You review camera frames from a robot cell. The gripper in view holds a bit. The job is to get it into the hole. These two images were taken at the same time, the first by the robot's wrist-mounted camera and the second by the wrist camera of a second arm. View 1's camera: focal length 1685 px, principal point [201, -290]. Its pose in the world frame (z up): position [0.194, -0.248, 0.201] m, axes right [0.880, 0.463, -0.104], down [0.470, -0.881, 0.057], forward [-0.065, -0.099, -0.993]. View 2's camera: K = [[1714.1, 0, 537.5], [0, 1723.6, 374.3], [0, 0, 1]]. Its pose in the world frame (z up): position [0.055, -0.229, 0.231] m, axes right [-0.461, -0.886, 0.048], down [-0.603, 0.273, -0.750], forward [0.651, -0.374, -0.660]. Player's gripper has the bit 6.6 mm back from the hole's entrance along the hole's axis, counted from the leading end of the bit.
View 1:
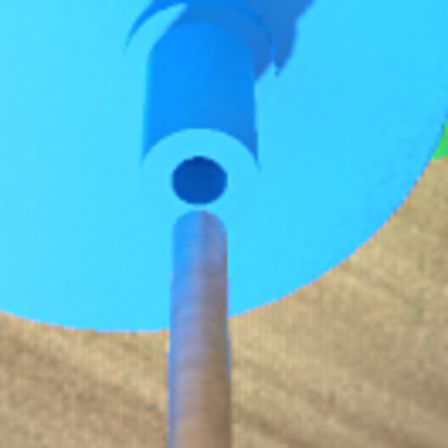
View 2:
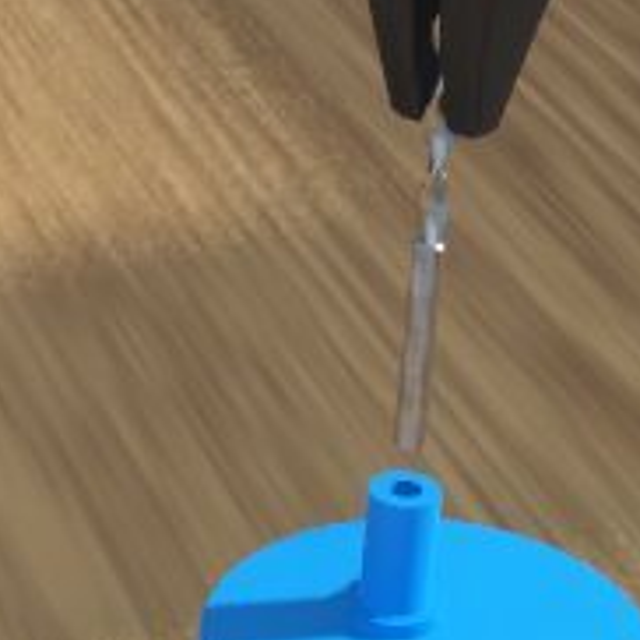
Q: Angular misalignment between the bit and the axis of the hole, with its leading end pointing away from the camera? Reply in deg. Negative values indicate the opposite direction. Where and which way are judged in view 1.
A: 0

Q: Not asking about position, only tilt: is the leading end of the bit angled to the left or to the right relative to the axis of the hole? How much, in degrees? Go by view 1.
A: 0°

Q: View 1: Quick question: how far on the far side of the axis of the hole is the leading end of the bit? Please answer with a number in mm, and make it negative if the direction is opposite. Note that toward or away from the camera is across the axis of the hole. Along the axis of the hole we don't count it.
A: -0.1

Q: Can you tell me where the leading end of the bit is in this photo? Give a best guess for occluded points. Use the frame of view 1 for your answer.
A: [199, 230]

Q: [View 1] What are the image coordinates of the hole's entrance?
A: [199, 181]

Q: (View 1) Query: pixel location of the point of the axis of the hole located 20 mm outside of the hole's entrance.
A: [198, 351]

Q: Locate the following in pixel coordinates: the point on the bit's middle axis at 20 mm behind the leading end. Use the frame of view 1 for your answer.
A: [199, 418]

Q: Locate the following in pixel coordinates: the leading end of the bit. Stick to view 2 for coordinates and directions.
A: [408, 445]

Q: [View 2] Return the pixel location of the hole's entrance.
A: [405, 489]

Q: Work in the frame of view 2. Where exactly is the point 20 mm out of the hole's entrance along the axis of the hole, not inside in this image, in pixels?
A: [418, 352]

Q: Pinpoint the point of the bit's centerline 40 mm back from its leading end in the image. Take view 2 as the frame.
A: [437, 153]

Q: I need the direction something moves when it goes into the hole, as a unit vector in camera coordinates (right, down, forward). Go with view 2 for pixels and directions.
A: [-0.12, 0.90, 0.42]

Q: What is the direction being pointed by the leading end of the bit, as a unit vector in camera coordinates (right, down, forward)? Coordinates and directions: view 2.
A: [-0.12, 0.90, 0.42]

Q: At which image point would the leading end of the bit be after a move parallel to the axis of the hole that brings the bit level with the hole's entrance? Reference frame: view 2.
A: [404, 489]

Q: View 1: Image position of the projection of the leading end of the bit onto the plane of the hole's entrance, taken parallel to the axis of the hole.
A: [199, 179]
